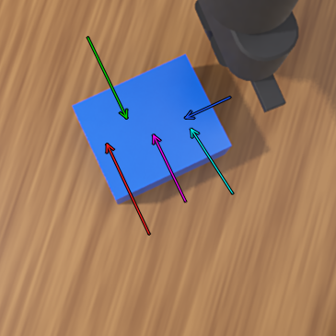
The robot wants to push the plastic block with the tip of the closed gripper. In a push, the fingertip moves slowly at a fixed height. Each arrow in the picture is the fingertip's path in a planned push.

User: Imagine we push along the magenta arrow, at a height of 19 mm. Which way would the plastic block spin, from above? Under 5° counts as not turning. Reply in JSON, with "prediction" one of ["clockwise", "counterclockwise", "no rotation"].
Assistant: {"prediction": "no rotation"}

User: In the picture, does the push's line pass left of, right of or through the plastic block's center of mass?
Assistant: Through it

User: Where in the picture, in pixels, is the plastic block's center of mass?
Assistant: (150, 130)

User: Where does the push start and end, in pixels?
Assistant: From (185, 201) to (153, 135)
